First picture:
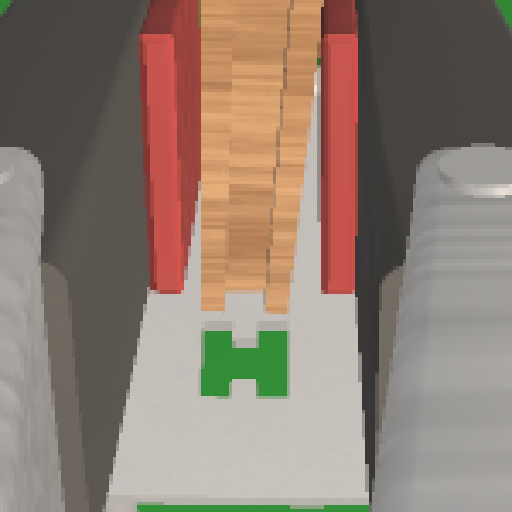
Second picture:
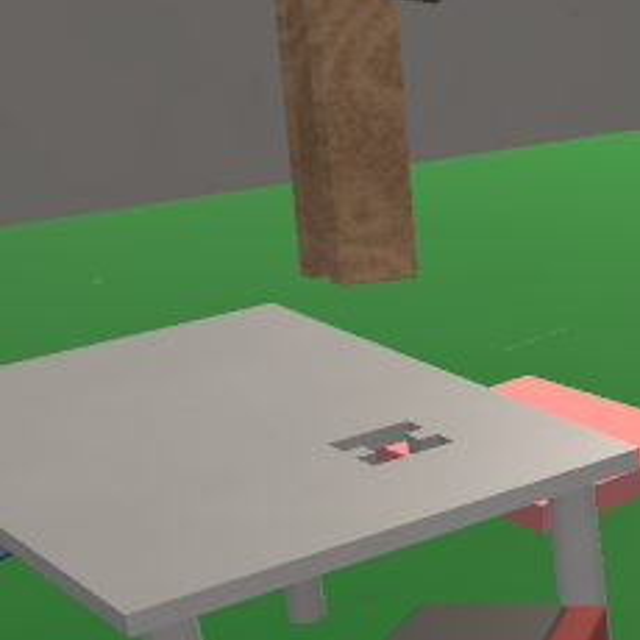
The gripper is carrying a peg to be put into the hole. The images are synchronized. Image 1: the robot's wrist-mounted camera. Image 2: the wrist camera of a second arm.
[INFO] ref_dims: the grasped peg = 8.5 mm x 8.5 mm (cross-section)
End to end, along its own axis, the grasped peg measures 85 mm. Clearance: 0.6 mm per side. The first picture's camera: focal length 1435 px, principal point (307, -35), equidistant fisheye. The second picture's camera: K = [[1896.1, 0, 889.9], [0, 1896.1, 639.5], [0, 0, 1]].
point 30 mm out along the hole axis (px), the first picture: (233, 208)
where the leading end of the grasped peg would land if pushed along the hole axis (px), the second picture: (385, 441)
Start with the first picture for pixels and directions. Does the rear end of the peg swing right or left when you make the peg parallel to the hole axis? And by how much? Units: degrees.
left, 3 deg
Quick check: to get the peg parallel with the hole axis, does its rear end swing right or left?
left
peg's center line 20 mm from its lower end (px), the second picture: (341, 72)
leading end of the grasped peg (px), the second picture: (359, 276)
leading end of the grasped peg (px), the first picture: (245, 275)
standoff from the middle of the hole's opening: 17.8 mm
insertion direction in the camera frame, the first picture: [0.00, 0.69, 0.72]
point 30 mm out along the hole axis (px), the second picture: (345, 156)
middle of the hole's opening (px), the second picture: (390, 442)
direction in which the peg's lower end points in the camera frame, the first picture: [-0.06, 0.61, 0.79]
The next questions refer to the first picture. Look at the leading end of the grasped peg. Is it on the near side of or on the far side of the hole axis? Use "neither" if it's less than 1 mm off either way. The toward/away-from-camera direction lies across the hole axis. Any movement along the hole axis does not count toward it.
neither
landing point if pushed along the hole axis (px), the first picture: (251, 357)
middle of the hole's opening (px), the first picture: (244, 358)
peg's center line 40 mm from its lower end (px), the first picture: (258, 55)
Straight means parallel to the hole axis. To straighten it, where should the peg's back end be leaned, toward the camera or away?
It should be leaned away from the camera.
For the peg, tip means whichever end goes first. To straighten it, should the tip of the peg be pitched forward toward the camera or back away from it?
The tip should be pitched forward toward the camera.
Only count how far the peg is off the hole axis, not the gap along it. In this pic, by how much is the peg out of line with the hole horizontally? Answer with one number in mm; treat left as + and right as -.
-0.8 mm
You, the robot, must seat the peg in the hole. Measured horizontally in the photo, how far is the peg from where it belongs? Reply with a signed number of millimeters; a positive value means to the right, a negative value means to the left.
+0.8 mm
